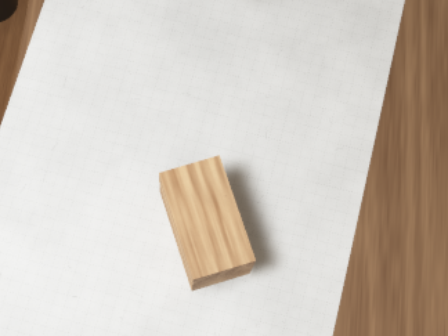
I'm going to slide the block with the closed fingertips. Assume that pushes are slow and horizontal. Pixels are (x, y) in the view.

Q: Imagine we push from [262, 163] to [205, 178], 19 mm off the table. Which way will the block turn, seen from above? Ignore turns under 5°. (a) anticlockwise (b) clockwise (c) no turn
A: a
